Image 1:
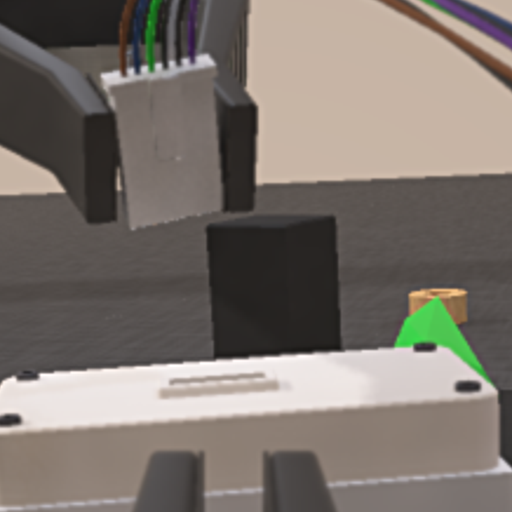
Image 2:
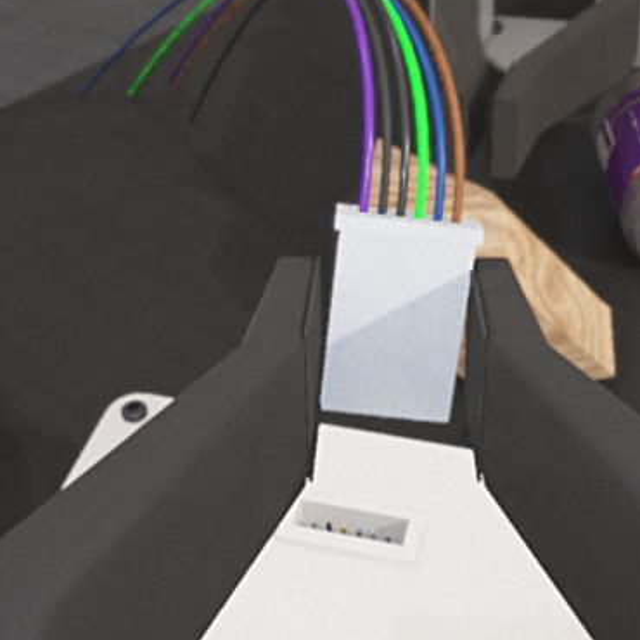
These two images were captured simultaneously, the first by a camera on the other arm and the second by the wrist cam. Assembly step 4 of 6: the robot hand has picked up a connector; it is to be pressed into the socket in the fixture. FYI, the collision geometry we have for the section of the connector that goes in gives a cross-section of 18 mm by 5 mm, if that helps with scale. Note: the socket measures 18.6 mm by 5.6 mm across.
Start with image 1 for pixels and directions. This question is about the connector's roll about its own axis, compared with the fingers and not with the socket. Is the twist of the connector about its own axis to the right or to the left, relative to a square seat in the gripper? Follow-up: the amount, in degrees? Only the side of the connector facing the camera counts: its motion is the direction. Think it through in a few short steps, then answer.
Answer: Across its lower end, its midline runs from (127, 224) to (219, 204)
Square in the fingers, that would run from (127, 223) to (220, 205)
So it's rolled about 2° to the right
=> Right, 2°
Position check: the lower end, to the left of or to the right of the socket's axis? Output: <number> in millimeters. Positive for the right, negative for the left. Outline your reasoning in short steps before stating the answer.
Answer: Lower end at (174, 214), socket at (217, 378)
Gap along the axis ≈ 31.3 mm
Pushed straight in, it lands at (185, 377)
Its miss has a component of 31.3 px to the left
Scale that way ≈ 5.19 px/mm
Offset = 31.3 / 5.19 = 6.0 mm
=> -6.0
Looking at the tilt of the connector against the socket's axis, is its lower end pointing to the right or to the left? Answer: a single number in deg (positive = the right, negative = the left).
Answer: 2
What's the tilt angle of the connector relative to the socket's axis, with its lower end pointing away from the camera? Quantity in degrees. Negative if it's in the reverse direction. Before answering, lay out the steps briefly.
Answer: If it were straight, the connector would be seen about 85° from end-on
It's seen about 62° from end-on
Its top leans 85 - 62 = 23° nearer to the camera, so its lower end points further from the camera
=> 23
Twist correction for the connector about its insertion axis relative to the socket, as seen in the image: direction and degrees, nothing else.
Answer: clockwise 13°
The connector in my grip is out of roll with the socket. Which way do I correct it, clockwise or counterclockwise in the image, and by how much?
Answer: Clockwise, by 13°.
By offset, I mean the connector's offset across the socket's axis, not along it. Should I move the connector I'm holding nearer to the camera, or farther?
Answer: I should move it nearer.
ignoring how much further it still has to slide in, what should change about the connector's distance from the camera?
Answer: make it closer
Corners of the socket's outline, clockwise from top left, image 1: (168, 379), (264, 372), (266, 377), (169, 384)
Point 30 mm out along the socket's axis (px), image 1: (206, 220)
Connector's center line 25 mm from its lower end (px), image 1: (160, 87)
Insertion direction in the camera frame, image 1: [0.06, 0.96, 0.26]
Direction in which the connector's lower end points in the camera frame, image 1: [0.07, 0.78, 0.62]
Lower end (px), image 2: (383, 409)
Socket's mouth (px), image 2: (350, 522)
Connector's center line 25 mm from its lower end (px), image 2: (406, 240)
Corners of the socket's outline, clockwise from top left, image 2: (300, 498), (410, 519), (403, 546), (291, 525)
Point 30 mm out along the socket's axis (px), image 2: (348, 392)
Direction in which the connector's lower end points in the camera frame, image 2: [-0.13, 0.95, 0.29]
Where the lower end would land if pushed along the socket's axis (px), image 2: (382, 545)
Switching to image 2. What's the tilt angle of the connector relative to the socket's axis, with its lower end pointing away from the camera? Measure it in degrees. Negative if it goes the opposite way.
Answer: -22
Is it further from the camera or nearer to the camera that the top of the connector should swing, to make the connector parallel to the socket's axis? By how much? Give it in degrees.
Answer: Nearer, 22°
